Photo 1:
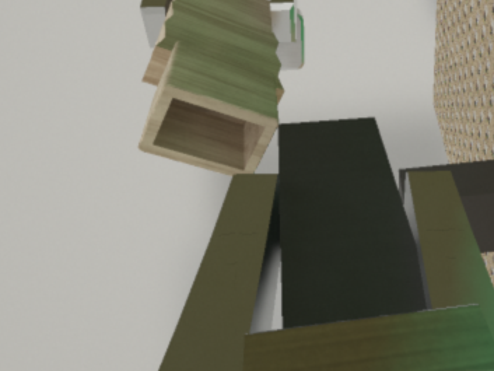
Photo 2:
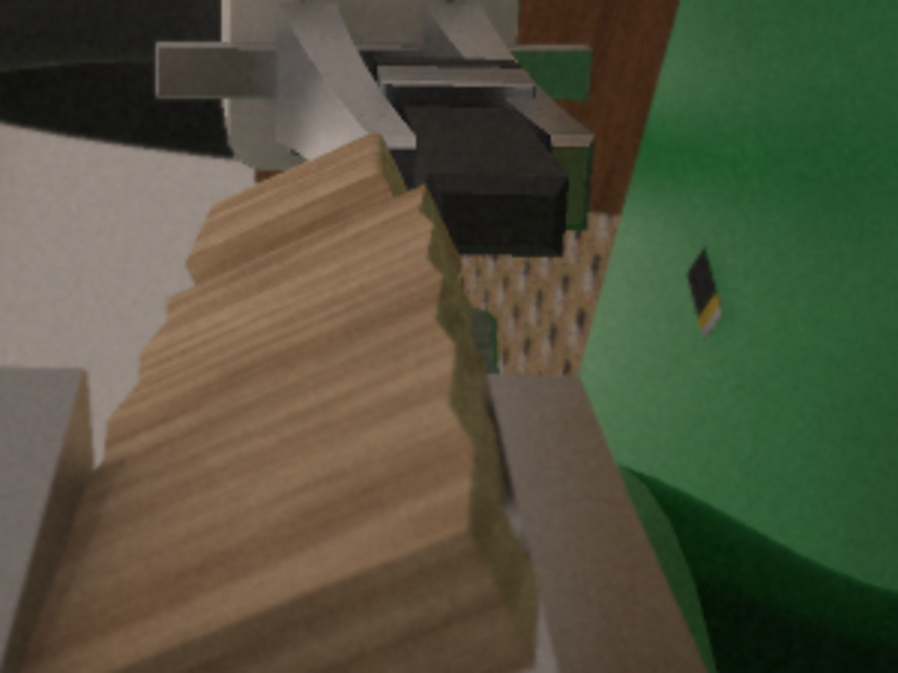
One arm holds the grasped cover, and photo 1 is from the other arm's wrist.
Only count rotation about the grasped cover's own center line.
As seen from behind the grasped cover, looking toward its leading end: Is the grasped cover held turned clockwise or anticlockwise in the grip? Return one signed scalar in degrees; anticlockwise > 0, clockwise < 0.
+27
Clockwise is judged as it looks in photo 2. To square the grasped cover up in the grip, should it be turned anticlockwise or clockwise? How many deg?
Clockwise, 27°
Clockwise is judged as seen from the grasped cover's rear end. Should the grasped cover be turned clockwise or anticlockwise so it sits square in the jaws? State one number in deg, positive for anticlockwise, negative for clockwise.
-27
